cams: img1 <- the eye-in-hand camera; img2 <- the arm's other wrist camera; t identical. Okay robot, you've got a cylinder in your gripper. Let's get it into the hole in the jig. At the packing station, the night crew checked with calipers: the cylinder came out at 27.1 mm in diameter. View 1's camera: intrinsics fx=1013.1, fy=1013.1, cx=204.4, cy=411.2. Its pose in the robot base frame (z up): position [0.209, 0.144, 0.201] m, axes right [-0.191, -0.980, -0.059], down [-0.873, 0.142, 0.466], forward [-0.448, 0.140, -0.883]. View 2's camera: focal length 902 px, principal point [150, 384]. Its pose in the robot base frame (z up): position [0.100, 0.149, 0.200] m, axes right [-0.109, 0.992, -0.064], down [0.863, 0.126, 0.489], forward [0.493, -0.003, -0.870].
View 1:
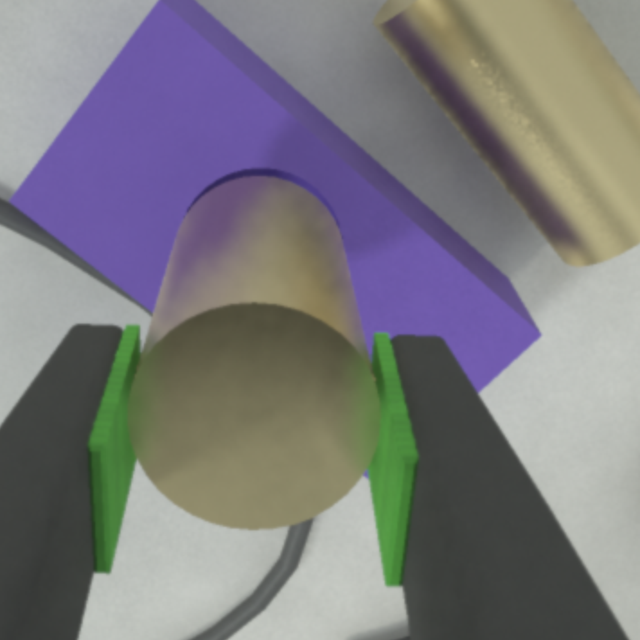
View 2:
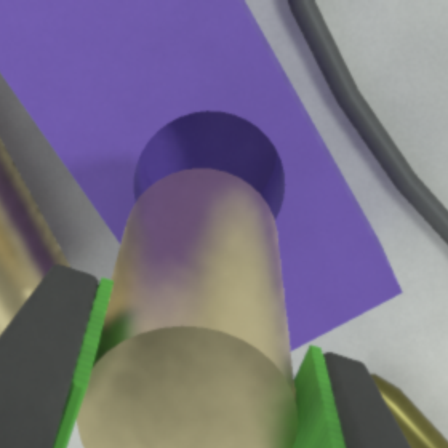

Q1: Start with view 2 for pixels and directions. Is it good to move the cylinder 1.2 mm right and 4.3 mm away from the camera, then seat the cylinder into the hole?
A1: No. That move goes the wrong way. Swing the cylinder's tail end 2 deg toward the camera, pivoting on its tip. Shift the cylinder 1.2 mm right and 4.3 mm toward the camera. Then slide it straight in.

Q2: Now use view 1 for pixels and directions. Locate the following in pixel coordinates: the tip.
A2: [258, 261]

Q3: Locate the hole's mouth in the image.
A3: [259, 250]

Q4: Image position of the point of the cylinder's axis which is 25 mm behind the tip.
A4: [256, 317]

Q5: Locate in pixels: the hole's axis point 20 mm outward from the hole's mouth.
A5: [258, 290]

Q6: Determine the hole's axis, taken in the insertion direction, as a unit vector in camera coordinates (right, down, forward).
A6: [0.06, -0.47, 0.88]

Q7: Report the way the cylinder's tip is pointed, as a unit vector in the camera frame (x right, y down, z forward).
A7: [0.06, -0.43, 0.90]

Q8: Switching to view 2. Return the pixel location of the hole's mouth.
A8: [208, 187]

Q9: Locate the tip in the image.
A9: [200, 243]

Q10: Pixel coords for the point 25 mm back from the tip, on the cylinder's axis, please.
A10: [195, 306]

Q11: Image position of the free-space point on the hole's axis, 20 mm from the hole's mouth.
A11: [207, 222]

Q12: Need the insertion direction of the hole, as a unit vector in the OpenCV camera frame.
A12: [0.06, -0.49, 0.87]

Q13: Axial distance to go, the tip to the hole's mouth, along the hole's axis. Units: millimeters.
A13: 18.9 mm

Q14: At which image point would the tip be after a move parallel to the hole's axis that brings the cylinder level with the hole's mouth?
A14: [202, 209]

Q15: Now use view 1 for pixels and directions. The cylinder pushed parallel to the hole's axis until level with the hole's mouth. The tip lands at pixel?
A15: [259, 225]

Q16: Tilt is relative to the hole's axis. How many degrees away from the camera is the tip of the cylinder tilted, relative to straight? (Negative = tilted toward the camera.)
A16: 2°

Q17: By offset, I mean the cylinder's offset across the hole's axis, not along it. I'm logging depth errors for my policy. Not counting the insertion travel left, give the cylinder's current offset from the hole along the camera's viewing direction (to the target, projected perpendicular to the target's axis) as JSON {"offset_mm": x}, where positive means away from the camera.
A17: {"offset_mm": -4.4}

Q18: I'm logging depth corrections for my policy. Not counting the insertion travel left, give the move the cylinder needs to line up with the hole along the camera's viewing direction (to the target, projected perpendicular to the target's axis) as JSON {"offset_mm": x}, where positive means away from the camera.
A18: {"offset_mm": 4.4}
